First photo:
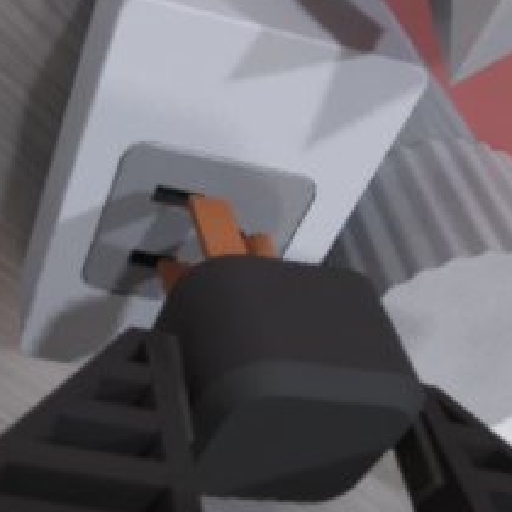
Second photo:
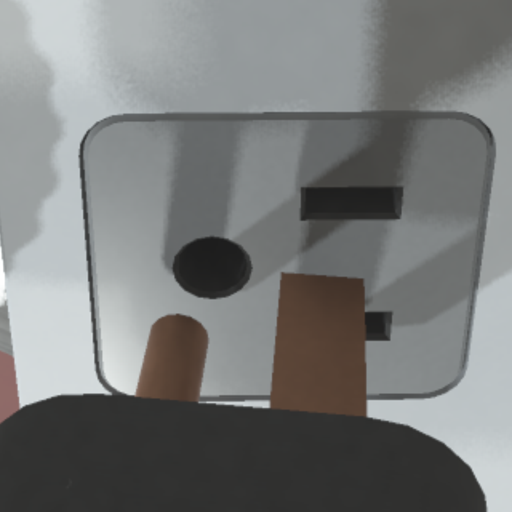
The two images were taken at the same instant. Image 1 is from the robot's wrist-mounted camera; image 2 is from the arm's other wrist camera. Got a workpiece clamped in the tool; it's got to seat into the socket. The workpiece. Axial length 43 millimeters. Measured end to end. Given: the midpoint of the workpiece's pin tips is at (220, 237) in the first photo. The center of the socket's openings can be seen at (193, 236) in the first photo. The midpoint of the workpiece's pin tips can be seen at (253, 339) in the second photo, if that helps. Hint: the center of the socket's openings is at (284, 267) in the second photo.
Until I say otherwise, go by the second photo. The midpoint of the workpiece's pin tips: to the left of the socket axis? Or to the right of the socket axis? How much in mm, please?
3 mm left
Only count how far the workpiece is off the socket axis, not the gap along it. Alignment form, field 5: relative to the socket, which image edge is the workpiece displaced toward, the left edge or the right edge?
Left edge
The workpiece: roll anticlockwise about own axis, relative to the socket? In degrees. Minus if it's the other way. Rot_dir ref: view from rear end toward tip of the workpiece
-1
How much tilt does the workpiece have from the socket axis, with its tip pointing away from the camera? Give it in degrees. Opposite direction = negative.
+2
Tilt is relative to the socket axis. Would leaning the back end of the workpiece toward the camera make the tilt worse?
Yes
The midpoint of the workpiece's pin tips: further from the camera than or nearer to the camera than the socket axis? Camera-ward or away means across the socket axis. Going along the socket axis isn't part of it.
Further
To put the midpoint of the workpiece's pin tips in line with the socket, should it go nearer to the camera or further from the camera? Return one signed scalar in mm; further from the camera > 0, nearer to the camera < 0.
-4
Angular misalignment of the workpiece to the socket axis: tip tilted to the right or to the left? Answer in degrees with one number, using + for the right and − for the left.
+6
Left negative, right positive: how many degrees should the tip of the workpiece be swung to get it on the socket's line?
-6°
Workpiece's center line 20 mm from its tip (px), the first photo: (251, 327)
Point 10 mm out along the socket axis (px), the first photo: (200, 275)
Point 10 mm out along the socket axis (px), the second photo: (292, 356)
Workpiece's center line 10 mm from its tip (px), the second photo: (242, 434)
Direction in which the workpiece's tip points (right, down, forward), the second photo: [0.10, -0.43, 0.90]
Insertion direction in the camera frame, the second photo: [-0.01, -0.46, 0.89]
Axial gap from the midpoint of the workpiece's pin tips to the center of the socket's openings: 4 mm
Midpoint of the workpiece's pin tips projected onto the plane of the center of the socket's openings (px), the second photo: (251, 303)
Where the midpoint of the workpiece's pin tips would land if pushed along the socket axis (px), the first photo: (217, 221)
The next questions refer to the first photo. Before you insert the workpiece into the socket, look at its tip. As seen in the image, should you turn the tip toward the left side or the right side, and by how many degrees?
The right side, 5 degrees
